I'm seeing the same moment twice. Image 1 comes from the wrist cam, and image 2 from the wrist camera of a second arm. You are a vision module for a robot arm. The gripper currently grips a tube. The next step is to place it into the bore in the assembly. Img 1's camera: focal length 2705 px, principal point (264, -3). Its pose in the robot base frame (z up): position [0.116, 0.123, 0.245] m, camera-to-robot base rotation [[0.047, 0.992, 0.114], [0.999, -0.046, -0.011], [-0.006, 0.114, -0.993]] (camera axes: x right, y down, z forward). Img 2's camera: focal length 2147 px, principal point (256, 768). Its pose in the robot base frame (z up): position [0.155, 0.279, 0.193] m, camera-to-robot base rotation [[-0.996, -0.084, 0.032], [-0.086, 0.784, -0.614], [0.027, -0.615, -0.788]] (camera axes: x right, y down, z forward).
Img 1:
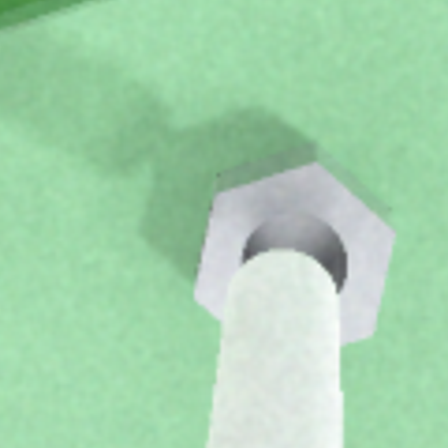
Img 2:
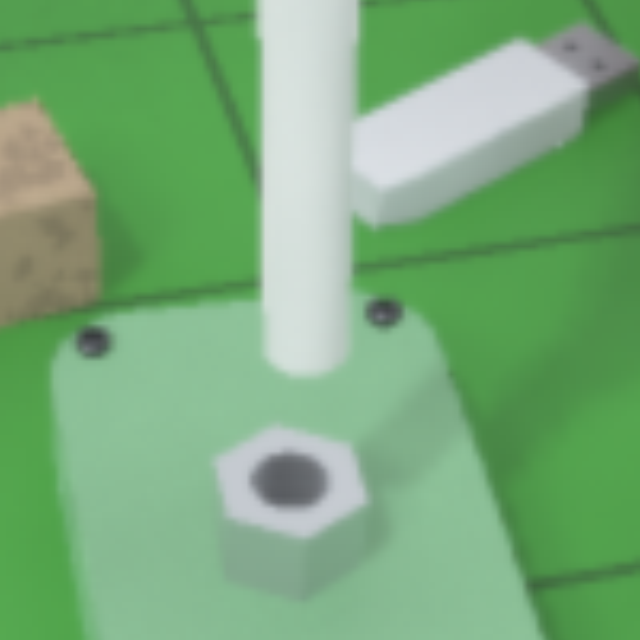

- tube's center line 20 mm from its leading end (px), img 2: (307, 170)
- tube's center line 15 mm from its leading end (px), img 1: (279, 366)
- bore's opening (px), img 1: (294, 265)
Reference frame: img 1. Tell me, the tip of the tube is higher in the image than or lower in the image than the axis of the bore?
higher
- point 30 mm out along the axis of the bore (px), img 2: (303, 242)
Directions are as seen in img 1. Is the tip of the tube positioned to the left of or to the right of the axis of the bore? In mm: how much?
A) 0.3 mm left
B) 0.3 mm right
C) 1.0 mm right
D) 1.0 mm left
D
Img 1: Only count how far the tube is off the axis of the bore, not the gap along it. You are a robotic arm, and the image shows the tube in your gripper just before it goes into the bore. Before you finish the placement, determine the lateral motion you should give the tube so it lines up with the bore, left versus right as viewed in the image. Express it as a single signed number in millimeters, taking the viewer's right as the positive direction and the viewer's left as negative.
+1.0 mm
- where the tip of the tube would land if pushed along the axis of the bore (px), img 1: (281, 255)
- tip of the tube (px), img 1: (282, 305)
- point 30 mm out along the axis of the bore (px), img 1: (296, 361)
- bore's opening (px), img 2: (290, 480)
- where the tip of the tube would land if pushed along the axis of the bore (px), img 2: (299, 474)
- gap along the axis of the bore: 16.9 mm
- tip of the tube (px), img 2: (306, 347)
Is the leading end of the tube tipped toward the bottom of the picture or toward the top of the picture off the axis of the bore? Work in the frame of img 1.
up
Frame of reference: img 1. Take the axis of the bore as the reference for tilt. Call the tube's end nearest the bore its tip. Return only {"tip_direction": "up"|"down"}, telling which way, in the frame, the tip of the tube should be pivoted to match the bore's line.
{"tip_direction": "down"}
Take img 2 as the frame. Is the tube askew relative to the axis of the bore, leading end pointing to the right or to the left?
right
